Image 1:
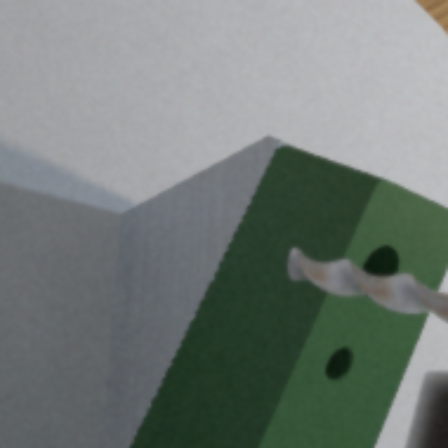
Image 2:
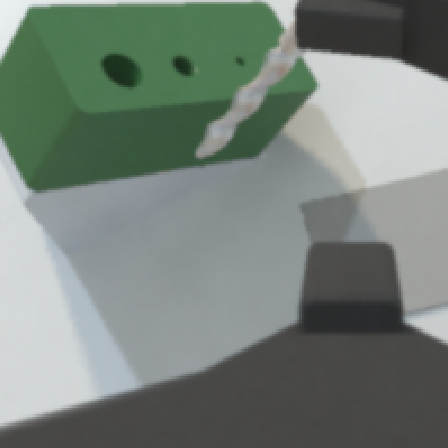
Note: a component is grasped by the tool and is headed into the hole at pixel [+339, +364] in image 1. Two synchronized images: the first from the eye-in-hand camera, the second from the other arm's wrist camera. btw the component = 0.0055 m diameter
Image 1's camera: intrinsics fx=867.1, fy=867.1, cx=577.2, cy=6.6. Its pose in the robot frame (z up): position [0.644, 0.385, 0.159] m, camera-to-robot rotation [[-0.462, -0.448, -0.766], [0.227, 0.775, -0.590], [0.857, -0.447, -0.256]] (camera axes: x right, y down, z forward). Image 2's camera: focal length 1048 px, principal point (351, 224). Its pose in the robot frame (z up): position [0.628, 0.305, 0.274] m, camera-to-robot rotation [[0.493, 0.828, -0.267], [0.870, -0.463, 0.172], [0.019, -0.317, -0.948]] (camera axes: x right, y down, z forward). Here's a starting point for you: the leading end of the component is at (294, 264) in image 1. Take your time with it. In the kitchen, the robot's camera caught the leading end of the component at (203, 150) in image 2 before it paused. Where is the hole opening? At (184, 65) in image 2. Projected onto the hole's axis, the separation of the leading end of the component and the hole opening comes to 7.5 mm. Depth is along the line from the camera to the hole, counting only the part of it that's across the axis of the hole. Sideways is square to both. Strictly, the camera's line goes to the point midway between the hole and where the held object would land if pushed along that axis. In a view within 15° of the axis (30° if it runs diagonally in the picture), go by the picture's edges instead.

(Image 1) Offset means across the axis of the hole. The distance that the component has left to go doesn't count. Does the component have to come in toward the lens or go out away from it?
out
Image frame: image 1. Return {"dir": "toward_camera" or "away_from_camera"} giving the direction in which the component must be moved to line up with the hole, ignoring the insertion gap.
{"dir": "away_from_camera"}
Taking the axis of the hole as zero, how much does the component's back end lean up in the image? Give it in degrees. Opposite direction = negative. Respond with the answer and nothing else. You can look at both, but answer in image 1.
+6
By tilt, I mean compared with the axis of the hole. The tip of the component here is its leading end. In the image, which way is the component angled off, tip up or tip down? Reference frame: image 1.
Tip down
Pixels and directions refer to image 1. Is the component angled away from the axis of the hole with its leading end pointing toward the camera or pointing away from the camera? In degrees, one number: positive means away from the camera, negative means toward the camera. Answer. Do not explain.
+6
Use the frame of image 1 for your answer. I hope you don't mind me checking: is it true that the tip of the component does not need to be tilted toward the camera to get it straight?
No
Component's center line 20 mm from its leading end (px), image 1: (376, 285)
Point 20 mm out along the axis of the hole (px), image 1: (415, 406)
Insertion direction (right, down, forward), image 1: [-0.81, -0.13, 0.57]
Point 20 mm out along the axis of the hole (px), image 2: (224, 10)
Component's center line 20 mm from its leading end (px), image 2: (244, 102)
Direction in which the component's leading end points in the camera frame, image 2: [-0.51, 0.43, 0.74]
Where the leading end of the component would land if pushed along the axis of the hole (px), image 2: (188, 169)
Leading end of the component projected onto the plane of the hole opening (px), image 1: (266, 251)
